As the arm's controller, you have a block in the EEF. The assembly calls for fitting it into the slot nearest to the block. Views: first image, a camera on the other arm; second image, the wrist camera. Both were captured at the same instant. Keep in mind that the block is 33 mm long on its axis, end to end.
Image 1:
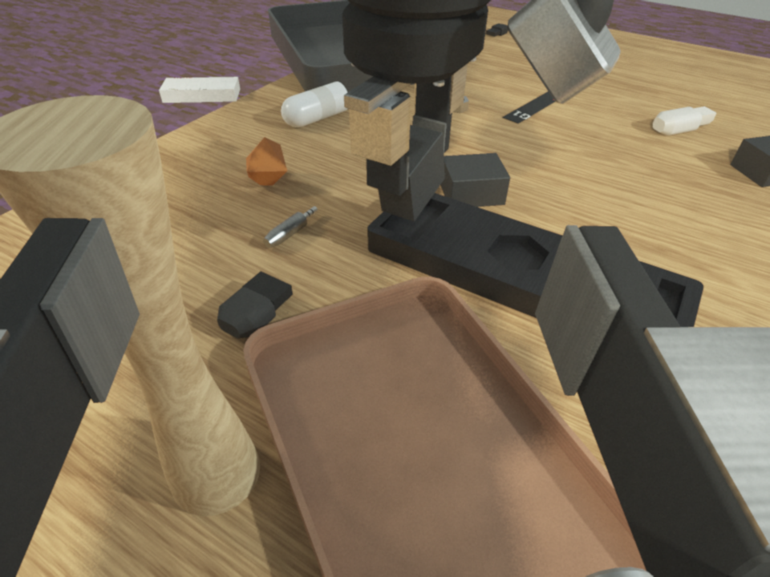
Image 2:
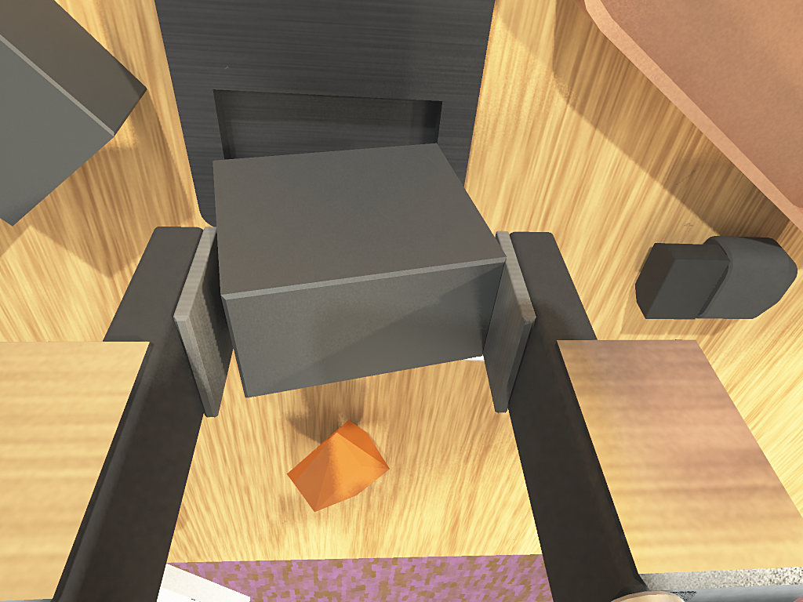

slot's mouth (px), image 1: (415, 215)
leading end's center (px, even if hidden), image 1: (413, 195)
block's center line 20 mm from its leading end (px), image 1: (410, 167)
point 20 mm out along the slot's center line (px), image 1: (417, 186)
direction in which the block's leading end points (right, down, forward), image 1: [0.11, 0.59, 0.80]
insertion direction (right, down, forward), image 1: [-0.01, 0.72, 0.69]
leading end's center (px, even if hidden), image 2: (331, 202)
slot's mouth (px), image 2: (331, 157)
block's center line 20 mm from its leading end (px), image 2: (353, 274)
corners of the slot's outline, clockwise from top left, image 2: (212, 89), (442, 101), (428, 213), (232, 207)
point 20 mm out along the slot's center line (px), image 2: (326, 214)
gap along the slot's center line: 13.8 mm
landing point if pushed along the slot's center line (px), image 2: (334, 164)
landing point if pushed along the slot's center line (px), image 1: (412, 214)
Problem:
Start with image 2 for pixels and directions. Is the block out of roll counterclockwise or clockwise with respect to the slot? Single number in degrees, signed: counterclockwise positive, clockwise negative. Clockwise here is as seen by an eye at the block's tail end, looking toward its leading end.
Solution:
1
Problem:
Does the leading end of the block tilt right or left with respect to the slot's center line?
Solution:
left
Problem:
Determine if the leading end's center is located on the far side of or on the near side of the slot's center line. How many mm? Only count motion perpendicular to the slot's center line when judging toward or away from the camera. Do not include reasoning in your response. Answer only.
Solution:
1.5 mm to the far side
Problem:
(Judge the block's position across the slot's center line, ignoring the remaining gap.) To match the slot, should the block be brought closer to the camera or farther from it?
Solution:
Closer
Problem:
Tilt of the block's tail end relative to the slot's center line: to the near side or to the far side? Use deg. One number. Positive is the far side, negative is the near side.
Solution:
0
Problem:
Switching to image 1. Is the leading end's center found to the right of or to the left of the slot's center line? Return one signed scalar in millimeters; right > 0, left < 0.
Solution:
-1.6
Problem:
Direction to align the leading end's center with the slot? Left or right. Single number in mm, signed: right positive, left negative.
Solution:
1.6
